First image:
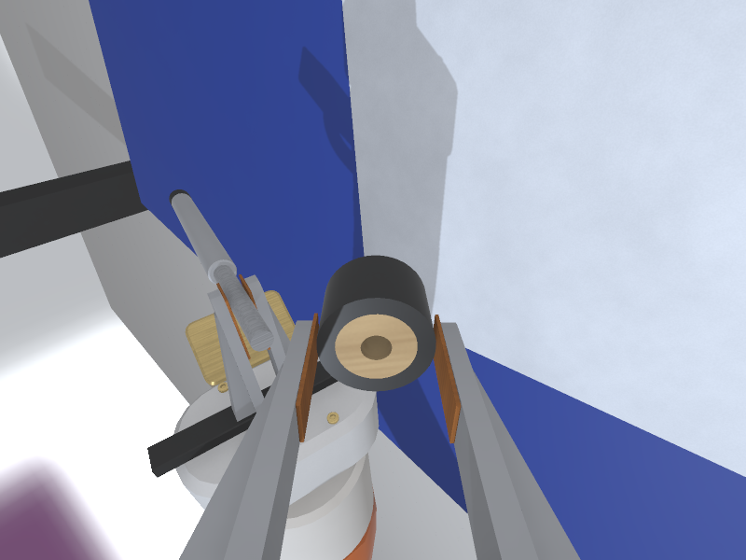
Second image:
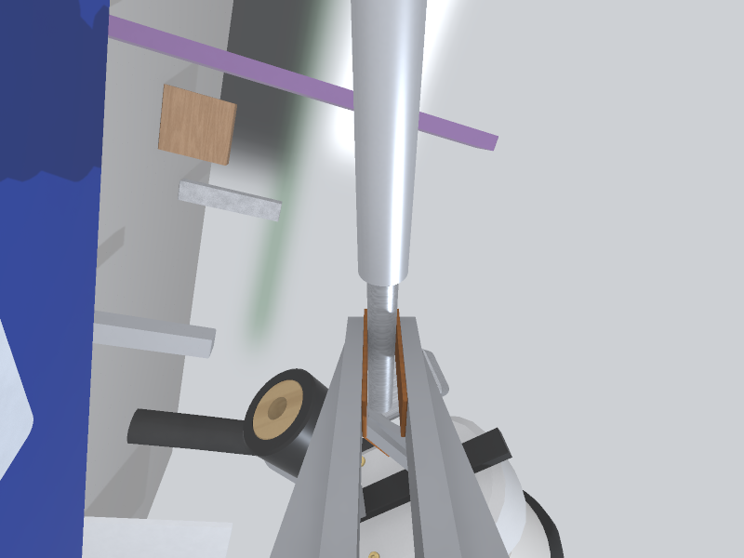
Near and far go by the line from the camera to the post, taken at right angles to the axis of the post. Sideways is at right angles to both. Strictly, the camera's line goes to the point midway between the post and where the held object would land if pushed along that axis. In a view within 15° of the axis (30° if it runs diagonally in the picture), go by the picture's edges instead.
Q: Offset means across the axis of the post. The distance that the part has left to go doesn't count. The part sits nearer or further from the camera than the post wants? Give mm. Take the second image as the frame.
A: Further, 12 mm.

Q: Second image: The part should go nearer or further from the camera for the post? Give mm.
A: Nearer, 12 mm.

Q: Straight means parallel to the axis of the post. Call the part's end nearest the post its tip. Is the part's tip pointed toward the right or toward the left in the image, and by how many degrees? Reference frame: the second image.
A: Toward the left, 31°

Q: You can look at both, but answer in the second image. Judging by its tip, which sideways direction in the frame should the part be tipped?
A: Right

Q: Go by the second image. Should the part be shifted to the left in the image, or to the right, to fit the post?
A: It should be shifted to the right.

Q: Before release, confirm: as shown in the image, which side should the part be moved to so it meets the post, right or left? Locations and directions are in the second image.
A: Right
